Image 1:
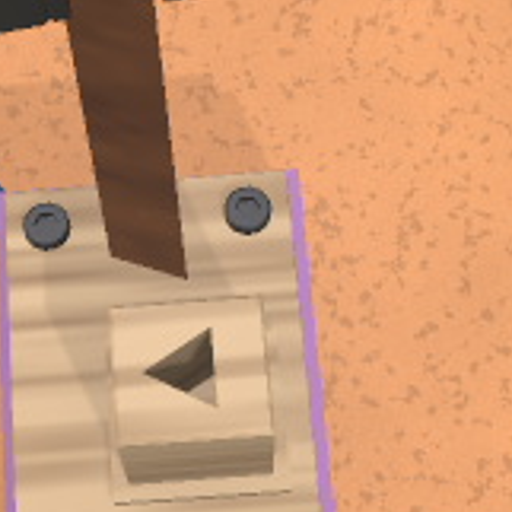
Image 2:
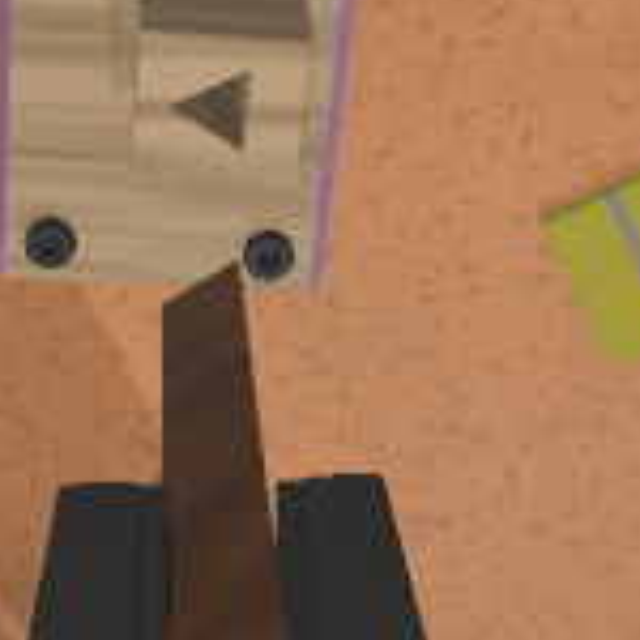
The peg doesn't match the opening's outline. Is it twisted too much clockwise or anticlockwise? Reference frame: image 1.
anticlockwise
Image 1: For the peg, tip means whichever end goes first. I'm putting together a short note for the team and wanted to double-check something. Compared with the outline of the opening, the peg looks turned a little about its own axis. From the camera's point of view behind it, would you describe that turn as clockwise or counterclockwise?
Counterclockwise
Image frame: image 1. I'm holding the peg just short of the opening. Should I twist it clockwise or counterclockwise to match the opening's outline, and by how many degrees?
Clockwise, 6 degrees.
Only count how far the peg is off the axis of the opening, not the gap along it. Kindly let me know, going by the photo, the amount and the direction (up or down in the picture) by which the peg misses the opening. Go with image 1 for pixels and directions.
Up, 0.8 mm
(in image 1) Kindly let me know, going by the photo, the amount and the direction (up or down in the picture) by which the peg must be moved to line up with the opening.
Down, 0.8 mm
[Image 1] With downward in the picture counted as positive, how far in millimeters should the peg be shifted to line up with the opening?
+0.8 mm
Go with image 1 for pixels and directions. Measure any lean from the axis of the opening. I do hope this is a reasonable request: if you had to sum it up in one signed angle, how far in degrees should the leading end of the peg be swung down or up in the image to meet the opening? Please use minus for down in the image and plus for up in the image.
+11°
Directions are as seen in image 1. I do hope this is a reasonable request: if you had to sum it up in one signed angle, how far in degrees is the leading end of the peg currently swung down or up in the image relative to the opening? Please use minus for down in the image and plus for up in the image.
-11°
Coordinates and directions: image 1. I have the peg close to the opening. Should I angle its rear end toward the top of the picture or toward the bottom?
Bottom
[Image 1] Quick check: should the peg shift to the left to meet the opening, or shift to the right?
It should shift to the right.
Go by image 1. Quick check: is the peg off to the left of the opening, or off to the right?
It's off to the left.
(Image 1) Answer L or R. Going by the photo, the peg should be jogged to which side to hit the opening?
R
